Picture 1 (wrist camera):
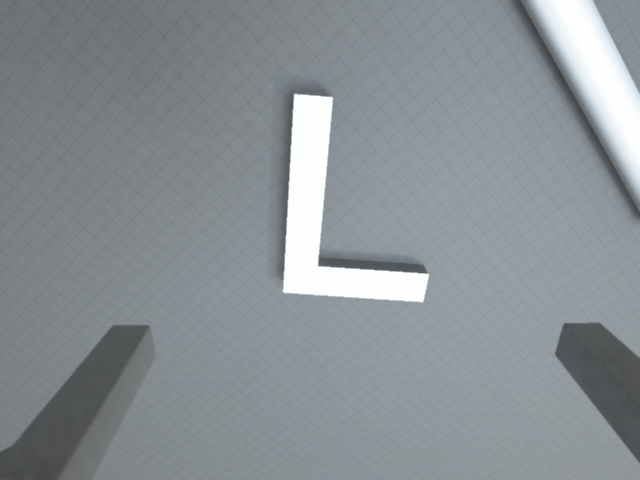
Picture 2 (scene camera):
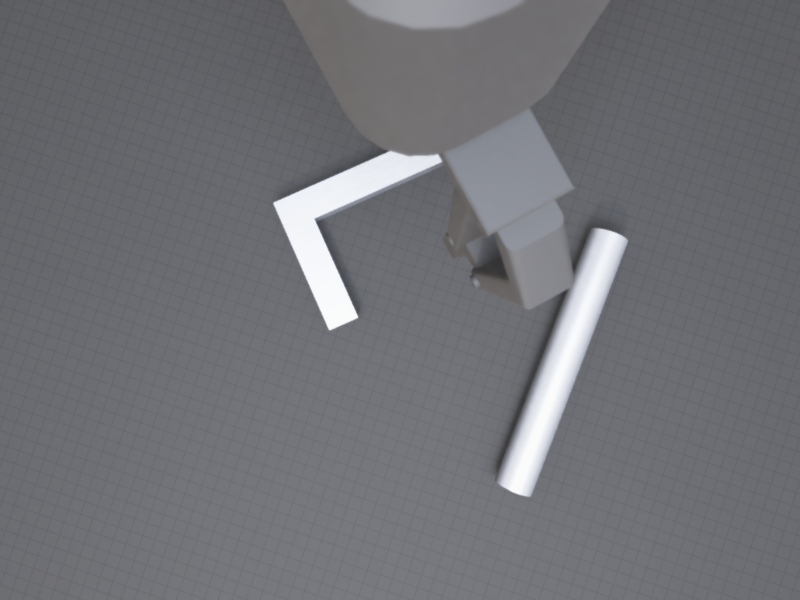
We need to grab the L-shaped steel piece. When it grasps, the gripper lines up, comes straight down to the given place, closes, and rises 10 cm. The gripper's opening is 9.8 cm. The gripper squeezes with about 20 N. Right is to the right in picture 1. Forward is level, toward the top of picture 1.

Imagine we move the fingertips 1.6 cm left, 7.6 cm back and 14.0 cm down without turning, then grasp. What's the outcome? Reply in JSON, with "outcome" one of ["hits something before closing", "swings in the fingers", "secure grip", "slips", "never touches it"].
{"outcome": "hits something before closing"}

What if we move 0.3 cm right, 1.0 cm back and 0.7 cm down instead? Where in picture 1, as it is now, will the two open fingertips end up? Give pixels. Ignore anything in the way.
(179, 357) and (546, 355)
